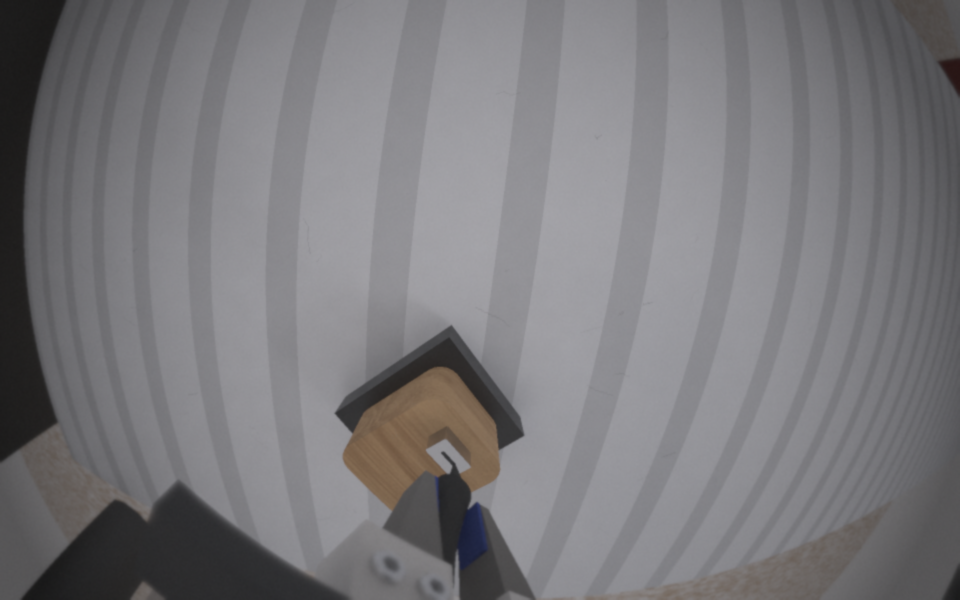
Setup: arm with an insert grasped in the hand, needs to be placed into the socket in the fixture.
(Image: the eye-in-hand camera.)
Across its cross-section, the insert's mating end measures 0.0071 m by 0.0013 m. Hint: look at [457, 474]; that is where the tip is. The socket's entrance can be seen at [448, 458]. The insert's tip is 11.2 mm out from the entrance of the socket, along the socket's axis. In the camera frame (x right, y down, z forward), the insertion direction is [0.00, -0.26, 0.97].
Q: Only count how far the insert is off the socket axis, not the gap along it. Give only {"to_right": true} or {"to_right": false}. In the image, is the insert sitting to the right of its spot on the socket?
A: {"to_right": true}
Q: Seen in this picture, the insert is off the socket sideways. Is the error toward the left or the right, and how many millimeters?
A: Toward the right, 3 mm
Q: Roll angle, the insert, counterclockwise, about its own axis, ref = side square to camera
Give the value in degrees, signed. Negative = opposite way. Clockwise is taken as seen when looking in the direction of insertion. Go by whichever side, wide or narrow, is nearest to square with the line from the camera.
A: +34
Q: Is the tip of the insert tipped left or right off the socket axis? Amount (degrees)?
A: 6° right
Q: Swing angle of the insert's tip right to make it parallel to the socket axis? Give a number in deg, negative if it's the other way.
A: -6
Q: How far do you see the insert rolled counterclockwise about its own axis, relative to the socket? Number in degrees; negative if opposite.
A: -14
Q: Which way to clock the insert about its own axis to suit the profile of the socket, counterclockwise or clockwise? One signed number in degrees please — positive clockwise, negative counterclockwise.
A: -14
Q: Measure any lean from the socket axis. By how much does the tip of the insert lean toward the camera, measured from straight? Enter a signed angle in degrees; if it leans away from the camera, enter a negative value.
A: -9°
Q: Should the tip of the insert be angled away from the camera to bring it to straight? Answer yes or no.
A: no
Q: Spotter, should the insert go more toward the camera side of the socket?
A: No
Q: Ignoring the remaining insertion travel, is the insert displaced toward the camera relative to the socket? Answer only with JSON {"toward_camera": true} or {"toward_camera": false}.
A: {"toward_camera": true}
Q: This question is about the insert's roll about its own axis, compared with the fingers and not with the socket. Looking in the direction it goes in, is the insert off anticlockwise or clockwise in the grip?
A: clockwise
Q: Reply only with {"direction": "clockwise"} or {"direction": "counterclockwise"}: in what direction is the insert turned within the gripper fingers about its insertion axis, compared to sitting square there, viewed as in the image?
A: {"direction": "clockwise"}
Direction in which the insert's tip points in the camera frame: [0.10, -0.10, 0.99]
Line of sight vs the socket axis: 38°
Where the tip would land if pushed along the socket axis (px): [459, 452]
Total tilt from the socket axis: 11°
